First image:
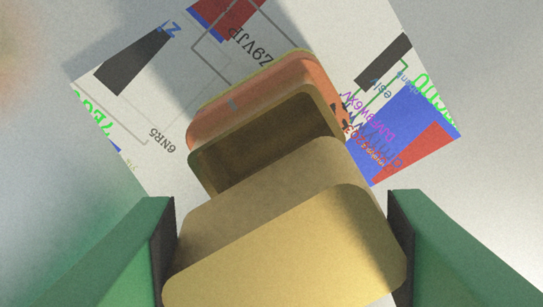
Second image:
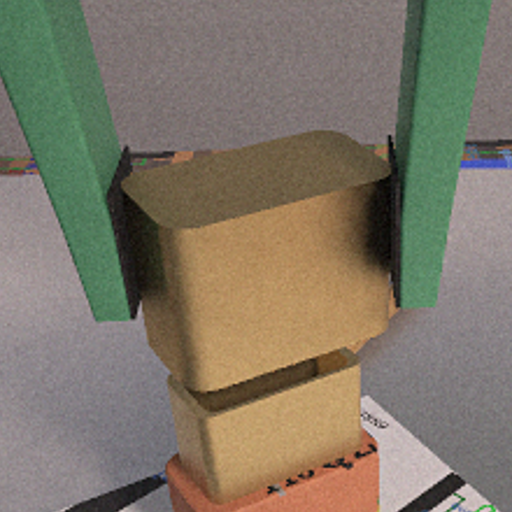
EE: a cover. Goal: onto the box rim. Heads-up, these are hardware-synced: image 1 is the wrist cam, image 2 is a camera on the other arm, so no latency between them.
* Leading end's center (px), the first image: [279, 216]
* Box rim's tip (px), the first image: [266, 150]
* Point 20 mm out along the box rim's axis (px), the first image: [265, 173]
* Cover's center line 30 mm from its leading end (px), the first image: [284, 278]
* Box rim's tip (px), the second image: [263, 369]
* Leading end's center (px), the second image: [269, 332]
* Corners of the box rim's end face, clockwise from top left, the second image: [161, 376], [319, 324], [365, 362], [200, 421]
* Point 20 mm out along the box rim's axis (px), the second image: [255, 286]
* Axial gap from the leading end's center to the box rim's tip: 16.2 mm
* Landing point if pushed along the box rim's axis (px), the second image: [276, 400]
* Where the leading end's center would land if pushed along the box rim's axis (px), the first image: [278, 193]

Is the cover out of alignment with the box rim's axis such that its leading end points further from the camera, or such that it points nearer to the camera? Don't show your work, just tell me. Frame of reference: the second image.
Further

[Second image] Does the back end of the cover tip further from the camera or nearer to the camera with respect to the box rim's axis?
Nearer

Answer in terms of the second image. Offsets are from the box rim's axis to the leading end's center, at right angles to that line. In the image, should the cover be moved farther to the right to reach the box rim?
No

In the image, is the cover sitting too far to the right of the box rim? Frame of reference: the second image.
Yes

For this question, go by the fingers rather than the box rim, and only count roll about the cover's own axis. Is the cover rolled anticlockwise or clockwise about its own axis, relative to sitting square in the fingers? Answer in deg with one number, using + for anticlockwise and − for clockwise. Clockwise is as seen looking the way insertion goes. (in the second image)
+29

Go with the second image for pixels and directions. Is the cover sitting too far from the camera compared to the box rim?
No

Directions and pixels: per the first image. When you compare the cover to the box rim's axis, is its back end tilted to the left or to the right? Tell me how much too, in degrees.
Right, 1°

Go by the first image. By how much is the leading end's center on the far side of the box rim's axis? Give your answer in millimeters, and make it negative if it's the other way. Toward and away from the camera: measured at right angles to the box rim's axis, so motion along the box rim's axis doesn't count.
+12.1

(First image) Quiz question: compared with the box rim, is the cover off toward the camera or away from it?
Away from it
